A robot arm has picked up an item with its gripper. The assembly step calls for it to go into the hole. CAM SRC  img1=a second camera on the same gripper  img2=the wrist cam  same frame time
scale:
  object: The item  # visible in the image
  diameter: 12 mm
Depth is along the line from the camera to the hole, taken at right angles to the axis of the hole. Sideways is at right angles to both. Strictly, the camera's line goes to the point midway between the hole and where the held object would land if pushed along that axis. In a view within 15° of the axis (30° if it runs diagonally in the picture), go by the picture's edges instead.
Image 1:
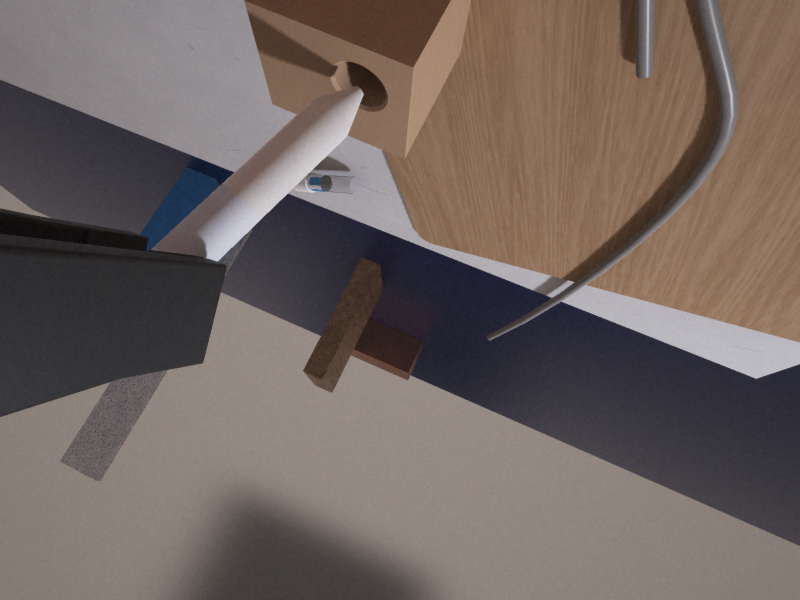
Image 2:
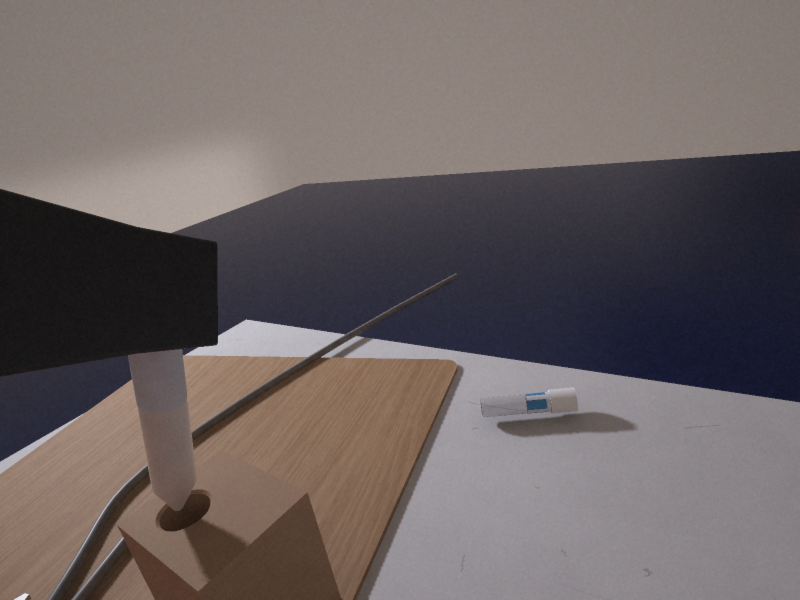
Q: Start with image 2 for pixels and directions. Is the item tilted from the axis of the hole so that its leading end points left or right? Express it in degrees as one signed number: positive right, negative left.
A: -9

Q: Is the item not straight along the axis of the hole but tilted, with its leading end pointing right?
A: no

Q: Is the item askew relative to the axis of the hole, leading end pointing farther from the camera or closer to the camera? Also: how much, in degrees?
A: farther, 15 degrees

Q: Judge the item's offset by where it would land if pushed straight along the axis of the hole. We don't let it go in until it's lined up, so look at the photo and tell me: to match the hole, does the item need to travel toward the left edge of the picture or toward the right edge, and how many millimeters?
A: Toward the right edge, 1.2 mm

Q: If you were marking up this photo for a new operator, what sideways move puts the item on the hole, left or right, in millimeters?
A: Right, 1.2 mm
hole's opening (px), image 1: (358, 87)
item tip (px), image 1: (359, 90)
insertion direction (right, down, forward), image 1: [0.41, -0.86, 0.31]
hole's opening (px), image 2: (184, 509)
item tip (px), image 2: (178, 506)
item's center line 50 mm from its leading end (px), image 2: (158, 372)
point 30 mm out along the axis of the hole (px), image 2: (148, 427)
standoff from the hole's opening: 1.6 mm
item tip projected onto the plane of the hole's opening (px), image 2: (179, 510)
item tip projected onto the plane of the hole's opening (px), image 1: (361, 86)

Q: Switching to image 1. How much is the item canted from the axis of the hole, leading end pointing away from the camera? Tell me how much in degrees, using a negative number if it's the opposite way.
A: -11

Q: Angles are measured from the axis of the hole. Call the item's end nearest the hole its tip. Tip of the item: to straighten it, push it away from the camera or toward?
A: Away
